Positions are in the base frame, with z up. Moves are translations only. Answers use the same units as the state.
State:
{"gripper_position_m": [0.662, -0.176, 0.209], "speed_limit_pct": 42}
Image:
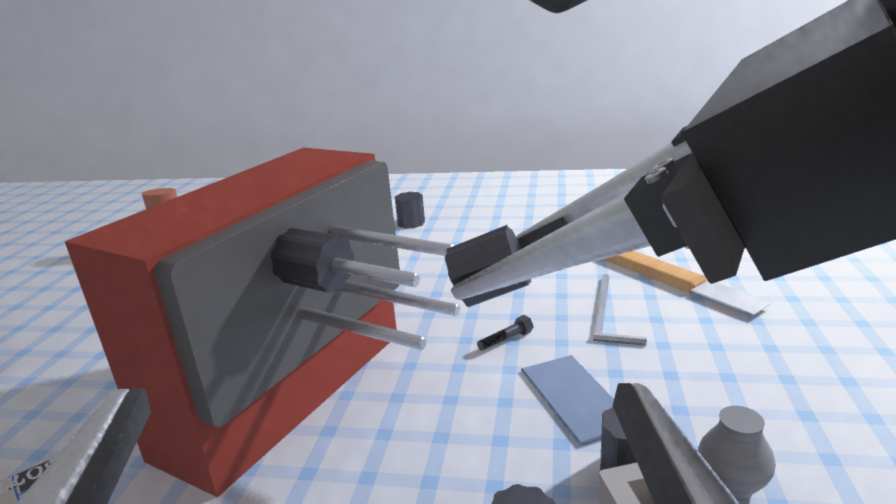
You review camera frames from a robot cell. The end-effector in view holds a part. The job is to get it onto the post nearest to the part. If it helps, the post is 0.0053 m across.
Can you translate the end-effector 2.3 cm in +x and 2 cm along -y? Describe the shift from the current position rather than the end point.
[0.023, -0.020, 0.000]
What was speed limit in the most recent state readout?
42%
